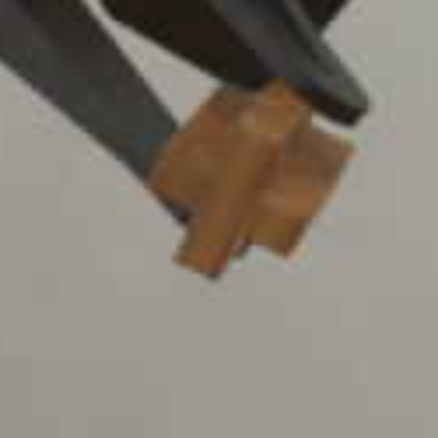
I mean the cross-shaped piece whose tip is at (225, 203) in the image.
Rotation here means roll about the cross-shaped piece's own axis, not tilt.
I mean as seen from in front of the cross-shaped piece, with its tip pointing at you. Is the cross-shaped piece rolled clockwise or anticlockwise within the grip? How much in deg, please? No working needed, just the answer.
15° anticlockwise
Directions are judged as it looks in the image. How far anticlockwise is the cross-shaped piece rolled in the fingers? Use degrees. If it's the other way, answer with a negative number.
+15
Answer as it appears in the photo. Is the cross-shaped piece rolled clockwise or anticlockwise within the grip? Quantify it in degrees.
15° anticlockwise
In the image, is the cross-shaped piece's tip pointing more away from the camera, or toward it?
Toward
